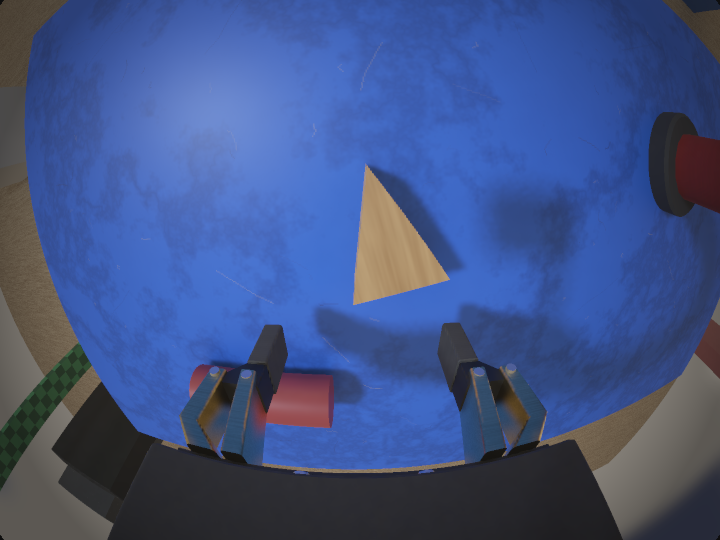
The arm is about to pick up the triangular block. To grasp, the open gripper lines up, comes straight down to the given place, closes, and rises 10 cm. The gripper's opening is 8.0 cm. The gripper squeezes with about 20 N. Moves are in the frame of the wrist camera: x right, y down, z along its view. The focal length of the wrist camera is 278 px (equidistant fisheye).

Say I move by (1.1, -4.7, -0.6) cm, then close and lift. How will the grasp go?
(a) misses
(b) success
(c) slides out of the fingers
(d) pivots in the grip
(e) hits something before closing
b

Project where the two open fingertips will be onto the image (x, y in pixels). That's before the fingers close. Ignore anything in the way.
(302, 248) and (465, 247)

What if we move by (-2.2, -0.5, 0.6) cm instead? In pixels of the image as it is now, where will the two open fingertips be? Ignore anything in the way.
(250, 327) and (396, 329)

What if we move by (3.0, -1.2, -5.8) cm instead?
(329, 354) and (558, 338)

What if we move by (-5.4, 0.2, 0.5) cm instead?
(202, 335) and (335, 341)

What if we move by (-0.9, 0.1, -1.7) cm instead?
(258, 351) and (430, 351)

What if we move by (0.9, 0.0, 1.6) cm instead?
(308, 334) and (446, 331)

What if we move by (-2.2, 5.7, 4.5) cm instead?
(277, 398) and (387, 400)
